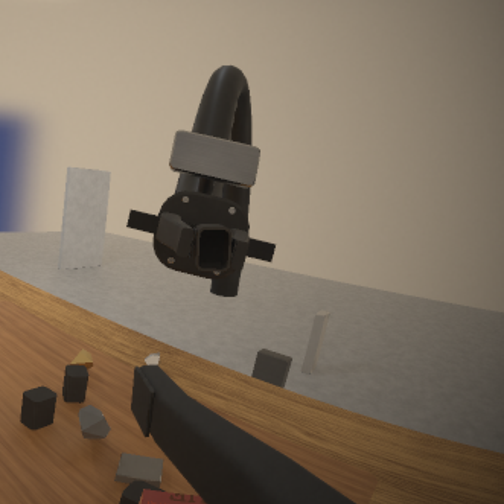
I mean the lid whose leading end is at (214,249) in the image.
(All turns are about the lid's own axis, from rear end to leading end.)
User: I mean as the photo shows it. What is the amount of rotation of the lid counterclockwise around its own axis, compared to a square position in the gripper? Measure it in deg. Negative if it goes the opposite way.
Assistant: 12
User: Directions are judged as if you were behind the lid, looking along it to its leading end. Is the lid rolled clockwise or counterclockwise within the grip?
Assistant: Clockwise
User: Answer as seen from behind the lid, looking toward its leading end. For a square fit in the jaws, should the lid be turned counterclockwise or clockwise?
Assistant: Counterclockwise
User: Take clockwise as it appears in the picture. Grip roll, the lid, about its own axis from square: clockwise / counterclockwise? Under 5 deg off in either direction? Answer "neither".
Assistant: Counterclockwise
